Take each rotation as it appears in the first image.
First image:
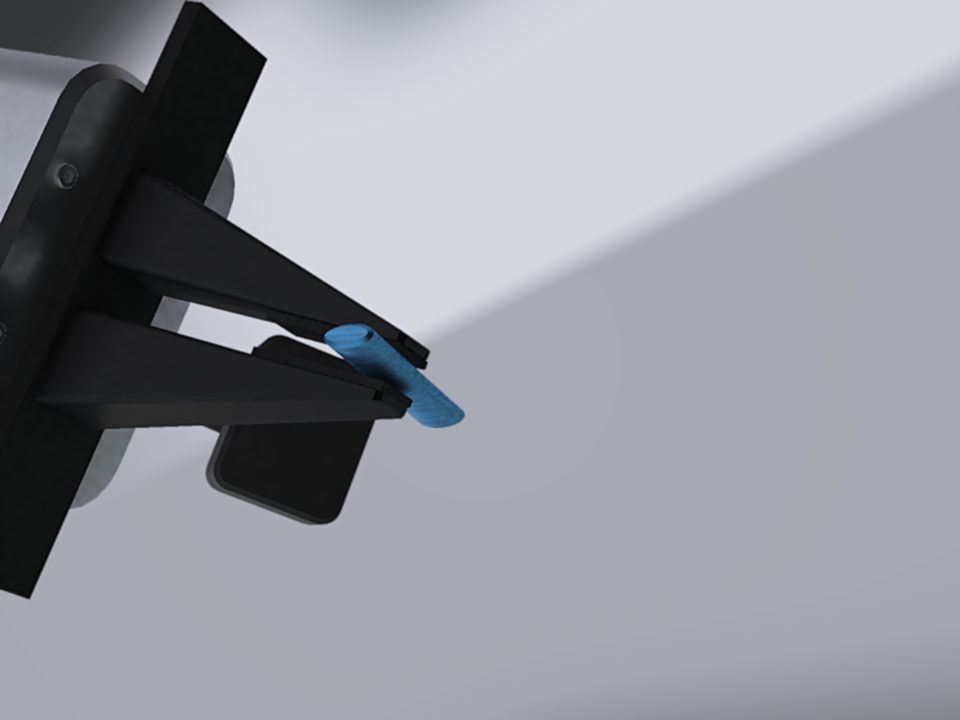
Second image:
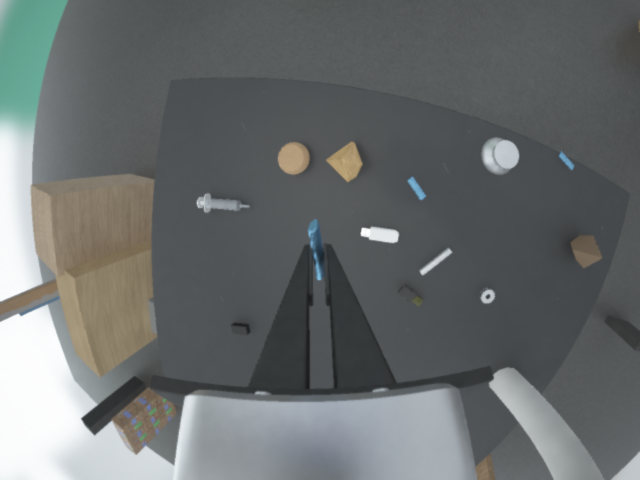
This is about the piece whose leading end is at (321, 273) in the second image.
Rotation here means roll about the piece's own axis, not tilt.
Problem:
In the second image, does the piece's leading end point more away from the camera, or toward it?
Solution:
away
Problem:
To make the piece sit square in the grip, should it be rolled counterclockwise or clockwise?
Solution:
clockwise
